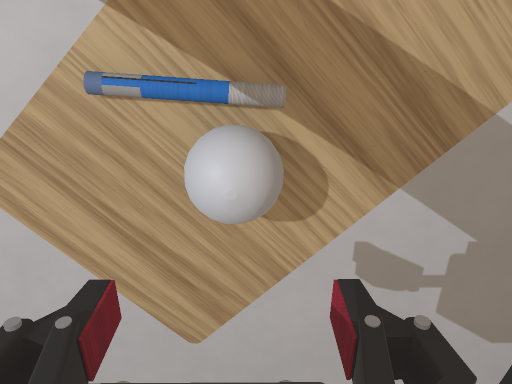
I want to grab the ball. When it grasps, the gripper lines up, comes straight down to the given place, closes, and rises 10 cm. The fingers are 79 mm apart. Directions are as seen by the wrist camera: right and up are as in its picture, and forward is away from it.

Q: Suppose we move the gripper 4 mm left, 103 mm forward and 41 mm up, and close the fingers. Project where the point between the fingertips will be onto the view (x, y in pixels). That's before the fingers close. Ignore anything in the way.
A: [232, 189]

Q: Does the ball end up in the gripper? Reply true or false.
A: false

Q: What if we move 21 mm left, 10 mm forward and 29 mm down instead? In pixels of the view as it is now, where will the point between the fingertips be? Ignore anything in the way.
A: [175, 364]

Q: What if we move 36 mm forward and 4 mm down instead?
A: [231, 284]

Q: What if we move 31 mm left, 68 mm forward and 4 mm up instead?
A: [179, 256]
